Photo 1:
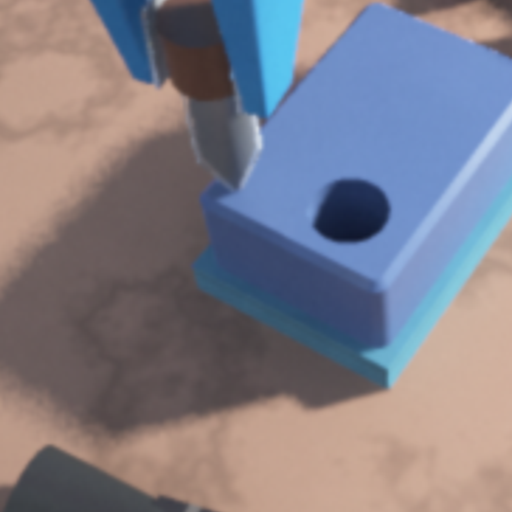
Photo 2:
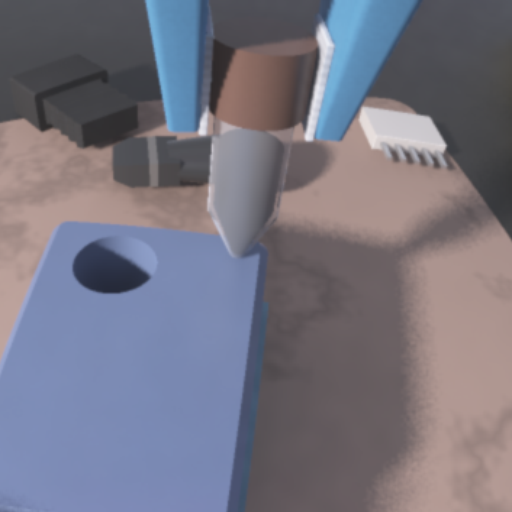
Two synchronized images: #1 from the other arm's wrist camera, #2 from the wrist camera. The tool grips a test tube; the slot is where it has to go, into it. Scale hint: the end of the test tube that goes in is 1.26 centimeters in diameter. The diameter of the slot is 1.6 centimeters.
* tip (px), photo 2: (237, 252)
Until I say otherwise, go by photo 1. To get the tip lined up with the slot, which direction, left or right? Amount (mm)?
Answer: right, 21.3 mm
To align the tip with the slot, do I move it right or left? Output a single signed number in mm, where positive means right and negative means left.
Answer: 21.3
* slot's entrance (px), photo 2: (114, 263)
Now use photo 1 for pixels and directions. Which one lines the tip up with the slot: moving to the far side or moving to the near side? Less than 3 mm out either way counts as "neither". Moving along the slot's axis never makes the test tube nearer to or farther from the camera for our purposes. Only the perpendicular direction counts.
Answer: near side
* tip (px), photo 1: (235, 185)
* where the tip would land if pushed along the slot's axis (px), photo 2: (237, 254)
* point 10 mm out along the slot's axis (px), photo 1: (346, 178)
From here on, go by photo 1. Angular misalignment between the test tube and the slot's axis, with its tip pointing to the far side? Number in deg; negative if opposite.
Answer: 0
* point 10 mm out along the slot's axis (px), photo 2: (110, 224)
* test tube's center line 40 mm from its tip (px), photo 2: (260, 68)
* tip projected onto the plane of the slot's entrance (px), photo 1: (235, 186)
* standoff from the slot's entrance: 0.4 mm
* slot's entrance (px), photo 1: (349, 210)
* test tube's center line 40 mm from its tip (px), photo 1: (205, 40)
